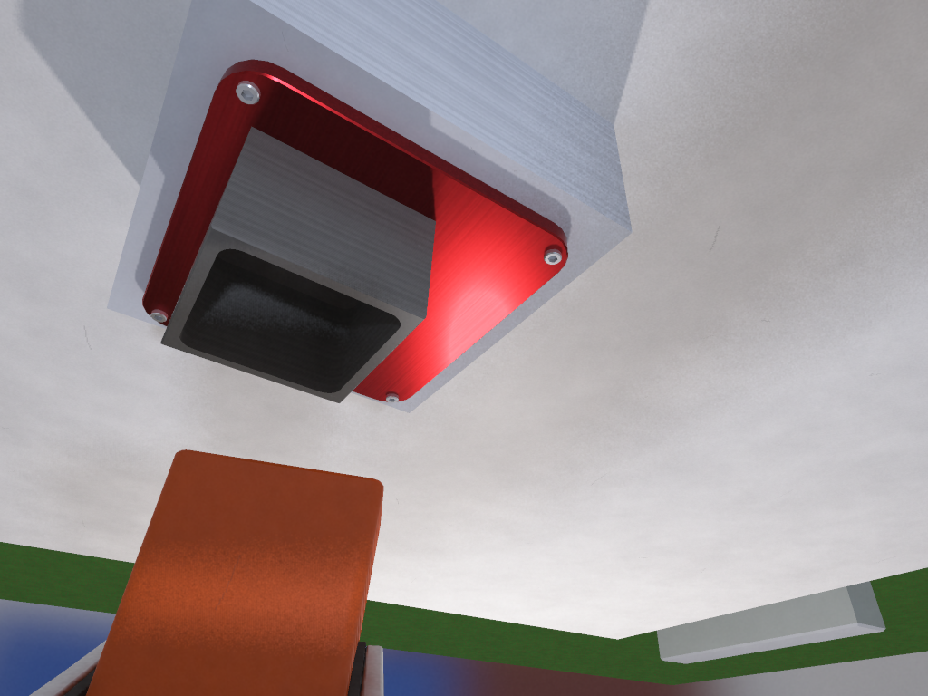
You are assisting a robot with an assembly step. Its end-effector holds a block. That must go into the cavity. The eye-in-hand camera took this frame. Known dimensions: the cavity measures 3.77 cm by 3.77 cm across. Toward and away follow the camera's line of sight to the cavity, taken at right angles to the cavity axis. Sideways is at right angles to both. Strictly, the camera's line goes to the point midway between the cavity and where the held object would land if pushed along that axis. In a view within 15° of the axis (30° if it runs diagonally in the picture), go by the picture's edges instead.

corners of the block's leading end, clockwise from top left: (177, 448), (381, 479), (377, 524), (220, 501)

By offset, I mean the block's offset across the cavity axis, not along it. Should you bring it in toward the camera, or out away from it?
In toward the camera

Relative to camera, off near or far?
Far
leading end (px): (291, 491)
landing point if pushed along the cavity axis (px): (321, 353)

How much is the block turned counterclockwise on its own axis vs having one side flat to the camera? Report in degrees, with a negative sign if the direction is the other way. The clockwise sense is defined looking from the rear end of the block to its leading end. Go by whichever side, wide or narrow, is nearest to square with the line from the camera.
9.7
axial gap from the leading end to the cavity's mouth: 32.5 mm

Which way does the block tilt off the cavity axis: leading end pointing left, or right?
right

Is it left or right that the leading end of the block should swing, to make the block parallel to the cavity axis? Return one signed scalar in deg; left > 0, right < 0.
2.1
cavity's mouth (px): (287, 332)
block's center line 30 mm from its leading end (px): (246, 666)

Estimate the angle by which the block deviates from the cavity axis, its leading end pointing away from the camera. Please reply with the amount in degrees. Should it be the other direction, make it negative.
-7.0

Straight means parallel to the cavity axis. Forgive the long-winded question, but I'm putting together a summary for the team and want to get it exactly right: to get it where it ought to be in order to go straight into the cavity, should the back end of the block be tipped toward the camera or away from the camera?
Toward

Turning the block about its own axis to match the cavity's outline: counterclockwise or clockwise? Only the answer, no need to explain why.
clockwise

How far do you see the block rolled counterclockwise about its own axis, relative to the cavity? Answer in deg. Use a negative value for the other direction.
24.7
